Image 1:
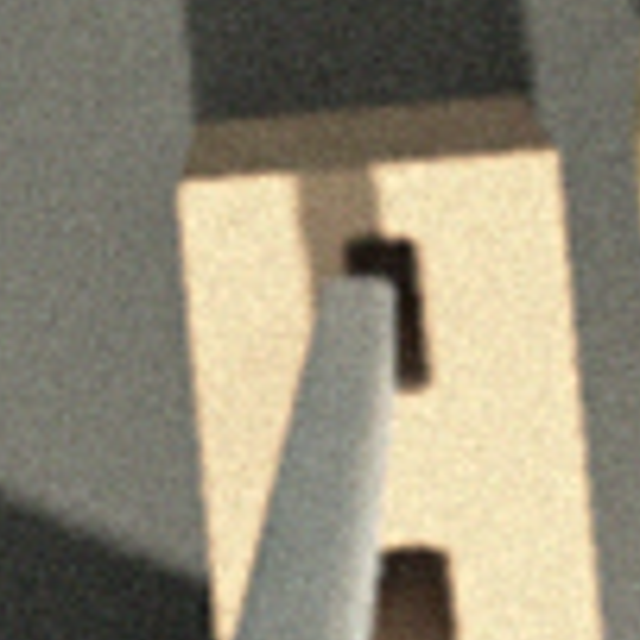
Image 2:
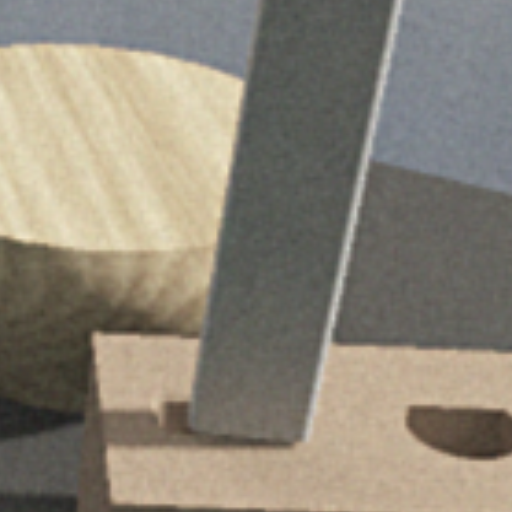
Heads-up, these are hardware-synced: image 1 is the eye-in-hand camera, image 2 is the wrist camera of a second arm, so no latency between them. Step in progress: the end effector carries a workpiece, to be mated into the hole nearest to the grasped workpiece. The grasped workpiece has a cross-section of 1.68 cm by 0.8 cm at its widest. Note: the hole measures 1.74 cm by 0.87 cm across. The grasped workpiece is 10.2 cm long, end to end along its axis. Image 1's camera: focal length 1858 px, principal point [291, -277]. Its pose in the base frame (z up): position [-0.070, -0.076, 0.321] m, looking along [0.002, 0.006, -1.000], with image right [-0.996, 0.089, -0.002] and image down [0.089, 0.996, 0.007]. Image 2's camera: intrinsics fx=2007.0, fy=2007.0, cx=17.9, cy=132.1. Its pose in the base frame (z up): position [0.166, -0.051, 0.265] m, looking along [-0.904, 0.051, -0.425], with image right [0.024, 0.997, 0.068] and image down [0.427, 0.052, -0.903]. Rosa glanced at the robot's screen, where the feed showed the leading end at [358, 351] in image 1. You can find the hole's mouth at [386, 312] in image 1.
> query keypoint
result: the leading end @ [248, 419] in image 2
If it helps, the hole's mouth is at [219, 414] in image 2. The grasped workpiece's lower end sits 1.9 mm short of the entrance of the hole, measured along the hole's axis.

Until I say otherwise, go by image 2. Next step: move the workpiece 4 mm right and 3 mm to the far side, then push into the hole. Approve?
No. That move goes the wrong way. Swing the workpiece's tail end 2° left and 6° to the far side, pivoting on its leading end. Twist it 4° counterclockwise, as seen from its tail end. Shift the workpiece 4 mm left and 3 mm to the far side. Then push it straight in.
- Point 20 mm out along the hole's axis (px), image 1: [396, 375]
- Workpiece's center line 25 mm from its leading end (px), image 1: [341, 444]
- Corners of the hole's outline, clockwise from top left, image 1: [342, 240], [418, 234], [431, 384], [355, 391]
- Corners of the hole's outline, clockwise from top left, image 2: [156, 395], [275, 400], [284, 434], [161, 429]
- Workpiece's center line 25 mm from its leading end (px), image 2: [276, 273]
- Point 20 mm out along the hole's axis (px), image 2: [235, 292]
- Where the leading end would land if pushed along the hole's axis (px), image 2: [247, 430]
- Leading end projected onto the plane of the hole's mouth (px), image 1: [357, 346]
